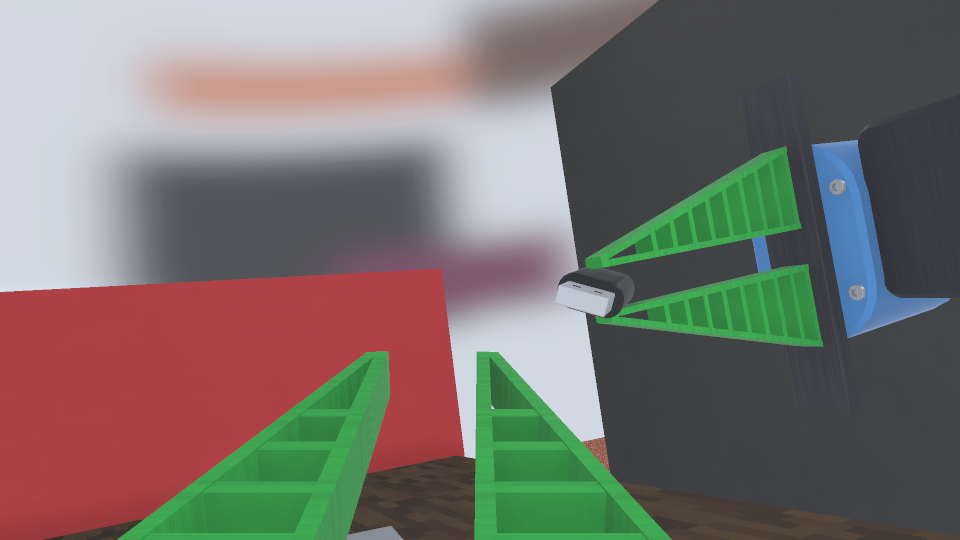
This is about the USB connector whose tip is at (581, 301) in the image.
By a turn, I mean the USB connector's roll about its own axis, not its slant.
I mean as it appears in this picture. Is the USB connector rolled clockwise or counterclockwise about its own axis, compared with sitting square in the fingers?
Clockwise
